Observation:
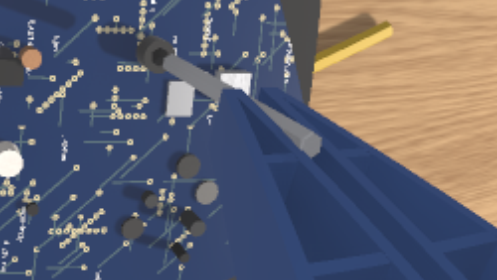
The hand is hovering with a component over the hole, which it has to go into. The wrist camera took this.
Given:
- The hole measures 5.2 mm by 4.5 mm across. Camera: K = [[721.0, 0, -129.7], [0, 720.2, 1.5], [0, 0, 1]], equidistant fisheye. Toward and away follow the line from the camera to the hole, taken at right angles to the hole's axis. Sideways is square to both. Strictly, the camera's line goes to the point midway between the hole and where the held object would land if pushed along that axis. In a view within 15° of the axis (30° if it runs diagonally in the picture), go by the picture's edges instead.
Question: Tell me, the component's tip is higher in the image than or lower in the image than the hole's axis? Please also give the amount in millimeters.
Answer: 0.0 mm

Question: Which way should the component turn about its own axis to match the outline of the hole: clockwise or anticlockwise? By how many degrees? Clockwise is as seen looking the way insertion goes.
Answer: Can't tell exactly from this view: somewhere between 23.0 degrees clockwise and 5.0 degrees anticlockwise. I'd look again from closer, or from another side.

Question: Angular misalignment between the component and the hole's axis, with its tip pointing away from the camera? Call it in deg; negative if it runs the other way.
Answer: 0.2

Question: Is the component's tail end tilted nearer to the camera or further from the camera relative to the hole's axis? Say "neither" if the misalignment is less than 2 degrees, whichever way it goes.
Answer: neither

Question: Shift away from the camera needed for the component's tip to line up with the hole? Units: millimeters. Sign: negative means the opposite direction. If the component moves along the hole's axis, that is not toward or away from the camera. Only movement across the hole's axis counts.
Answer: -0.1

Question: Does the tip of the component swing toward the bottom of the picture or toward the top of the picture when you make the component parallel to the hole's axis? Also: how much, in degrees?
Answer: 0.1 degrees up

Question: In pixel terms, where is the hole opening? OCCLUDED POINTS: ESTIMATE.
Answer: [160, 56]

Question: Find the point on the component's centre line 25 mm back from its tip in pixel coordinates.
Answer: [210, 86]

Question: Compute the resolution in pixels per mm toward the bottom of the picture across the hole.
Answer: 3.9

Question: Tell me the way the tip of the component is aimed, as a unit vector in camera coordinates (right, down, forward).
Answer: [0.05, -0.12, 0.99]

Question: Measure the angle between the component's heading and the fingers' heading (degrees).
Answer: 13.8

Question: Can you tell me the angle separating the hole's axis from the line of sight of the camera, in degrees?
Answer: 23.4

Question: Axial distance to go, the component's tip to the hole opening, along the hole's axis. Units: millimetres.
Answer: 7.8 mm

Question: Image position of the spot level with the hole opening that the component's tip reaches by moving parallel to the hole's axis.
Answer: [160, 56]

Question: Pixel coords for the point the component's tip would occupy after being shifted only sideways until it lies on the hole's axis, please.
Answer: [170, 63]
